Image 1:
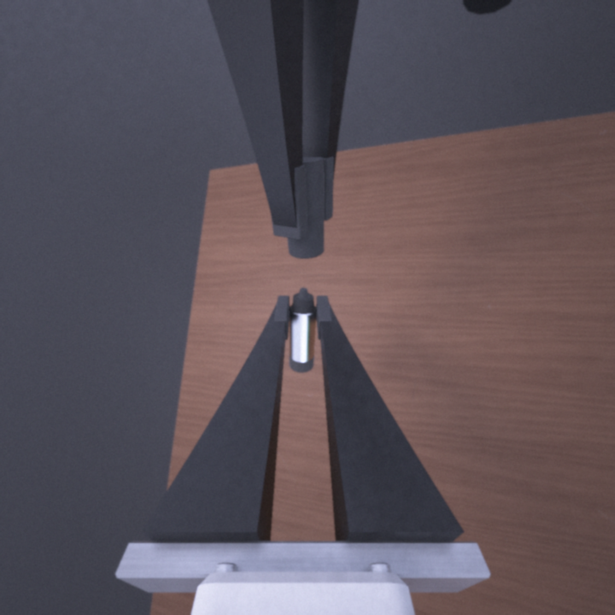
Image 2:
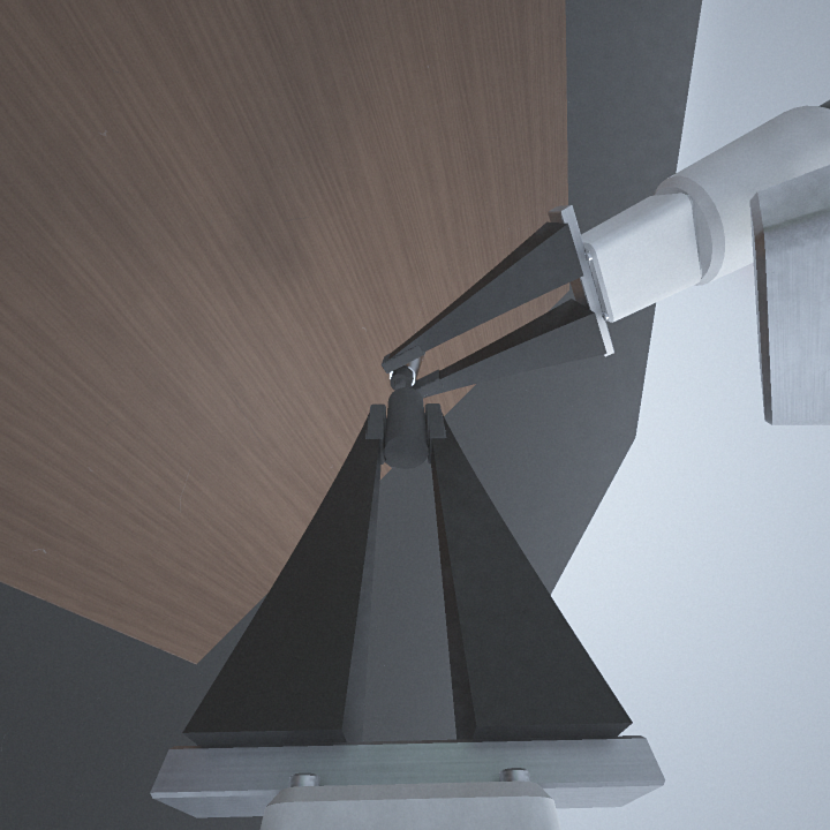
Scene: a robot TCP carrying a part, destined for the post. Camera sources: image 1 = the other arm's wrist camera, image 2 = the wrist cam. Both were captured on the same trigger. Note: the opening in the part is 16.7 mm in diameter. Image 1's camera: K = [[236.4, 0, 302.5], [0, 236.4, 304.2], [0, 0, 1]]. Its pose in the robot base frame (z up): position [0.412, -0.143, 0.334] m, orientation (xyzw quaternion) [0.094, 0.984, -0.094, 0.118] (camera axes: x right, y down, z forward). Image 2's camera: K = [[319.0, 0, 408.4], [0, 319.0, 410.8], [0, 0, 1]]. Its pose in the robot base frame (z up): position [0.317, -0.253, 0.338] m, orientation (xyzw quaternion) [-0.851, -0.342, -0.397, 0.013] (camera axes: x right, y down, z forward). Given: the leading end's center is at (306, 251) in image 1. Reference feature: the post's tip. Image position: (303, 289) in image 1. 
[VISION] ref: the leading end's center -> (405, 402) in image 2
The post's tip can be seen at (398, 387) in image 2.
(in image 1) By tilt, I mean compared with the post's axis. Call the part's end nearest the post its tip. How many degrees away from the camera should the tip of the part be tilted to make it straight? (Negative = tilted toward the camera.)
-9.5°
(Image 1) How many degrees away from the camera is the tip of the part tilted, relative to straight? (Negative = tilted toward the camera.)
9.5°
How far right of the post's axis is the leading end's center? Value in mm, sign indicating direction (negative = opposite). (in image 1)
0.9
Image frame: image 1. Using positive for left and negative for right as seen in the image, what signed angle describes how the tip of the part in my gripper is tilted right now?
-4.7°
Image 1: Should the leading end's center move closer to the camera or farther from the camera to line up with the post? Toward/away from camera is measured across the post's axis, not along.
Farther
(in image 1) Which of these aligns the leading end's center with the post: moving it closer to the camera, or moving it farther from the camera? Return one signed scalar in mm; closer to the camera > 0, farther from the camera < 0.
-11.8
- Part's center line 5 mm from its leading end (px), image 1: (306, 242)
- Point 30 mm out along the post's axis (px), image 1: (305, 242)
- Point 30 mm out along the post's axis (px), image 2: (388, 412)
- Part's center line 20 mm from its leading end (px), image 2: (406, 422)
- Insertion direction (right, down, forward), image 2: [0.17, -0.54, 0.83]
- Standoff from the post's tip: 28.3 mm
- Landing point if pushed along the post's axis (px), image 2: (413, 379)
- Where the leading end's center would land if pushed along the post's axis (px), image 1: (304, 297)
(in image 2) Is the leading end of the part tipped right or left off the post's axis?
Left
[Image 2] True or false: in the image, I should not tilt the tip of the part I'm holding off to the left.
True
